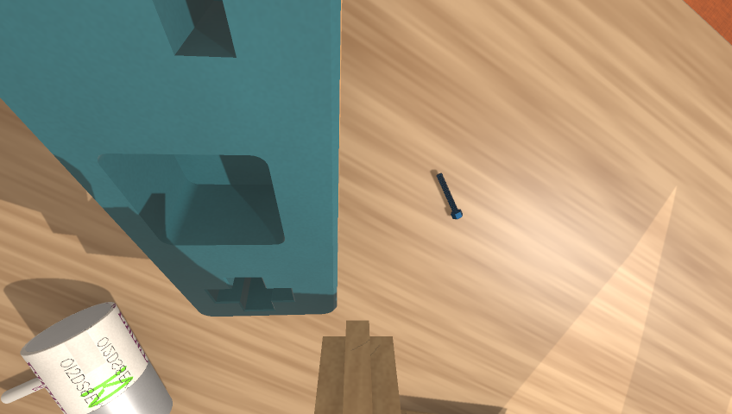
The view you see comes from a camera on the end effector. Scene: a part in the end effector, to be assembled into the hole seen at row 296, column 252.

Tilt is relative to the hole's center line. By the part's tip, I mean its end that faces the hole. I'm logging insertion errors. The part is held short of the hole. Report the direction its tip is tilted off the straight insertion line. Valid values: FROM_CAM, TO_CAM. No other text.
FROM_CAM
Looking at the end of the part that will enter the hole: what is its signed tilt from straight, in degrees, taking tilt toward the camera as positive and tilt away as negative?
-19°
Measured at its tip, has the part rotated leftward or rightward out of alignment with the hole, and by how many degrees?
Rightward, 5°
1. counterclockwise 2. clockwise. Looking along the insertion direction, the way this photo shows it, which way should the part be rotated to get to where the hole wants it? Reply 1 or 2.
2
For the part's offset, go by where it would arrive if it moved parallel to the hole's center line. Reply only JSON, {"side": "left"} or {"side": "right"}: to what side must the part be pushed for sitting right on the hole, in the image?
{"side": "left"}
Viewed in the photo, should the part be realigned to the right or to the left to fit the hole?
Left
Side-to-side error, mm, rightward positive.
38.3 mm
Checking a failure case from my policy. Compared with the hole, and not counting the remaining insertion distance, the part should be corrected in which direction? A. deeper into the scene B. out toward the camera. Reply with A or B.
B
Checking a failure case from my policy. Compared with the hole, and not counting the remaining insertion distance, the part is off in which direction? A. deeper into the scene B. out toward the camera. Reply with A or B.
A
